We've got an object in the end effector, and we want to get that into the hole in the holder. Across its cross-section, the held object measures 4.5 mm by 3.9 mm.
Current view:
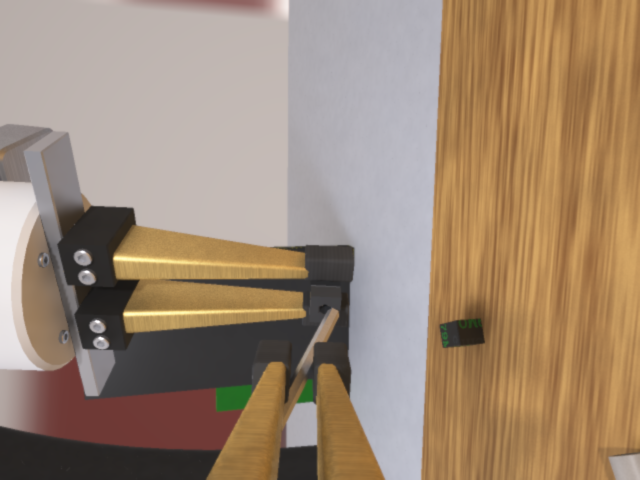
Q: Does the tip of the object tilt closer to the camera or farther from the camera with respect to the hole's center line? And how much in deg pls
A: farther, 3°
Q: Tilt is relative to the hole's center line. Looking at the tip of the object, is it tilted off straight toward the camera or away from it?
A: Away
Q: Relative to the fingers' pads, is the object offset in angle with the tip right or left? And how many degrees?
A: right, 19°
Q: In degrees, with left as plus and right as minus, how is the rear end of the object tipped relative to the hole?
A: +18°
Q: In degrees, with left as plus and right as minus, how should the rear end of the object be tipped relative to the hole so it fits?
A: -18°
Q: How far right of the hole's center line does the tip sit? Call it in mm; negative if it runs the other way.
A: 3
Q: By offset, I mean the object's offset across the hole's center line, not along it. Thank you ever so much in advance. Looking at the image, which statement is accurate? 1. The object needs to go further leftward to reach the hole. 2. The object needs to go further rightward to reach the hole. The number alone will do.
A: 1
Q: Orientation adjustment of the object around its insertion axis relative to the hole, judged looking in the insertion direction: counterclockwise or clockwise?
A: clockwise
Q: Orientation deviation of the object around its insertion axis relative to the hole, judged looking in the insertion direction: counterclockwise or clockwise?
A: counterclockwise
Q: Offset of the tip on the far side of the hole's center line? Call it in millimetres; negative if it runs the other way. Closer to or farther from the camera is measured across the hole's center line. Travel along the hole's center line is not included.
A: -3
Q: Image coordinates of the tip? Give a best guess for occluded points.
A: (333, 312)
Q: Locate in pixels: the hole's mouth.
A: (325, 310)
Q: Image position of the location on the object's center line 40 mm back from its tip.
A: (292, 392)
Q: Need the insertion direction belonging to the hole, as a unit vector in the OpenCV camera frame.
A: [0.01, -0.50, 0.86]
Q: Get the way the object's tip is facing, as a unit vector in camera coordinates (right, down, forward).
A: [0.33, -0.45, 0.83]
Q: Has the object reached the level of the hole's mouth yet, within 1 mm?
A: no
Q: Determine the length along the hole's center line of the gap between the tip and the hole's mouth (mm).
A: 6 mm
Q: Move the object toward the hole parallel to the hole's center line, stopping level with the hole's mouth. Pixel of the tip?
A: (333, 303)
